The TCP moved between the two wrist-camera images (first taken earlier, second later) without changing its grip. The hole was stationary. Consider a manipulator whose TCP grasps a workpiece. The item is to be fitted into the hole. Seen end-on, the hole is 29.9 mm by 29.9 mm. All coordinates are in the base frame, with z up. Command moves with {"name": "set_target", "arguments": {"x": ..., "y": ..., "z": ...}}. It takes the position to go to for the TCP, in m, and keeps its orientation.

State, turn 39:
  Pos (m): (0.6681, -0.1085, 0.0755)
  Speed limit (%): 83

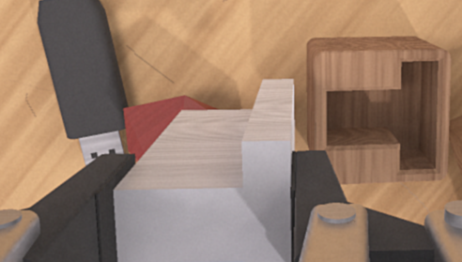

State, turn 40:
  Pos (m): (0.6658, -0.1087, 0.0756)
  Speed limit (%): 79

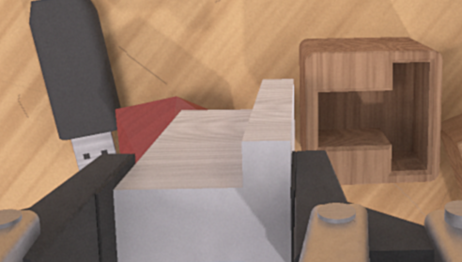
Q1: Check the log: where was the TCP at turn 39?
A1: (0.6681, -0.1085, 0.0755)

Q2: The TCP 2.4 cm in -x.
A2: {"name": "set_target", "arguments": {"x": 0.6418, "y": -0.1087, "z": 0.0756}}
